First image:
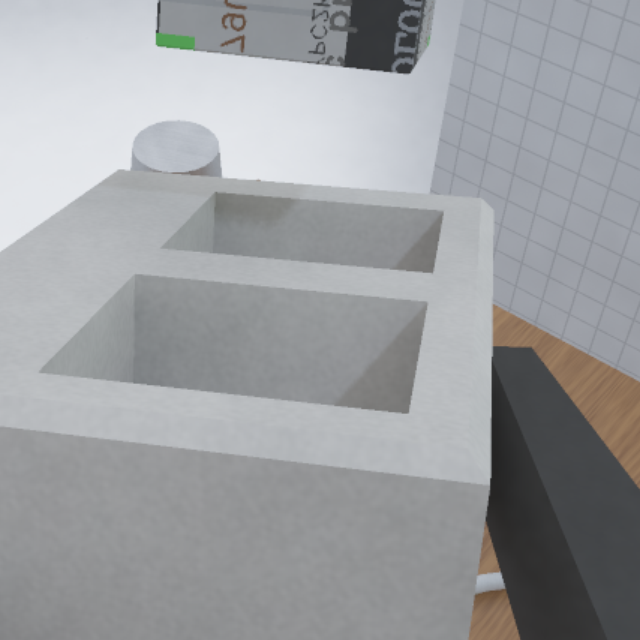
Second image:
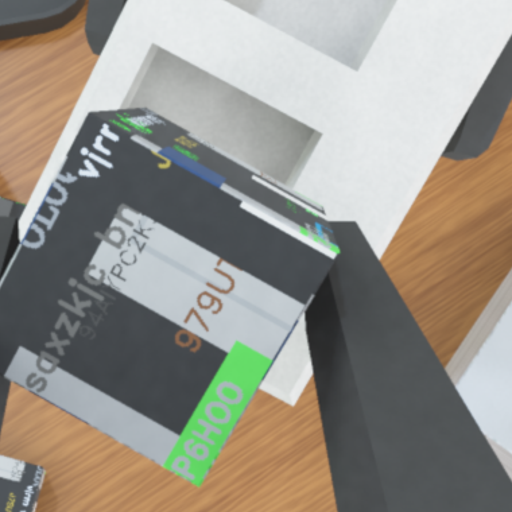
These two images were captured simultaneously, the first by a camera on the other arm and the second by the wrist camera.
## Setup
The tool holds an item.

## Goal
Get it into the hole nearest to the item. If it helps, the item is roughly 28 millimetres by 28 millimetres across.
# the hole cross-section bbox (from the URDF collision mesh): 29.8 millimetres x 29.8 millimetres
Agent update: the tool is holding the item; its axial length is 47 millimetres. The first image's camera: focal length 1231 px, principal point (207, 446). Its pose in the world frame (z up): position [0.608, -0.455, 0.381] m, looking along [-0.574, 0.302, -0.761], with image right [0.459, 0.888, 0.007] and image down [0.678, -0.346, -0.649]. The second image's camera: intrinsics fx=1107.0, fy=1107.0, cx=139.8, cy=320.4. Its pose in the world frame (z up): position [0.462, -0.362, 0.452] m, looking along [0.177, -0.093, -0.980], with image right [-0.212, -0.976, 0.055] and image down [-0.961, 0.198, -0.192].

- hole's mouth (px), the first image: (312, 228)
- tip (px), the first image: (301, 46)
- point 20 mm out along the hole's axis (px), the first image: (324, 52)
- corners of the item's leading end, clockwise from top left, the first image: (155, 46), (212, 23), (428, 46), (410, 74)
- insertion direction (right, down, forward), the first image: [-0.03, 0.91, 0.41]
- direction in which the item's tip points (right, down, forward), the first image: [-0.08, 0.90, 0.42]
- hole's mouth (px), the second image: (192, 174)
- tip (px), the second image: (185, 244)
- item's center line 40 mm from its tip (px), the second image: (153, 293)
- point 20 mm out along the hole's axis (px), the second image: (186, 187)
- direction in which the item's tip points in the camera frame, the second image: [0.12, -0.20, 0.97]
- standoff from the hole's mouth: 19.7 mm
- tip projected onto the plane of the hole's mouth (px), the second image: (191, 224)
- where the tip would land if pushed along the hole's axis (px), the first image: (291, 212)
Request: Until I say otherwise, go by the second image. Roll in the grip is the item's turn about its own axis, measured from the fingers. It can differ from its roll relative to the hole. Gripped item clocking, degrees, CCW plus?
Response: -28°
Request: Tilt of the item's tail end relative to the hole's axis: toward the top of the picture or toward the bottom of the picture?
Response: up
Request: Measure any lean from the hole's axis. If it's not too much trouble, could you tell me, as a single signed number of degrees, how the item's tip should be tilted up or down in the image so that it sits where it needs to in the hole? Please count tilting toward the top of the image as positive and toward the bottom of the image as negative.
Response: +2°
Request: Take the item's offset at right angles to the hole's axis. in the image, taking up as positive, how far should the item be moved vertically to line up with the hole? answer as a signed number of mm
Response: +8.0 mm
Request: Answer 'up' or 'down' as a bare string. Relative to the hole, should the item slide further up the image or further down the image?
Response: up
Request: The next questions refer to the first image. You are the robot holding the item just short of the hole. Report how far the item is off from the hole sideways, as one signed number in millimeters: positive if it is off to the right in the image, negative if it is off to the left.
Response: -2.7 mm
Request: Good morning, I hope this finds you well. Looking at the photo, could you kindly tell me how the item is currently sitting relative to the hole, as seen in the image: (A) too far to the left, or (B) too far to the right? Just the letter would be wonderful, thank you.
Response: A
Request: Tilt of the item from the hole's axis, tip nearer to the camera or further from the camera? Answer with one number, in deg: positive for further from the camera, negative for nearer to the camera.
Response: 1
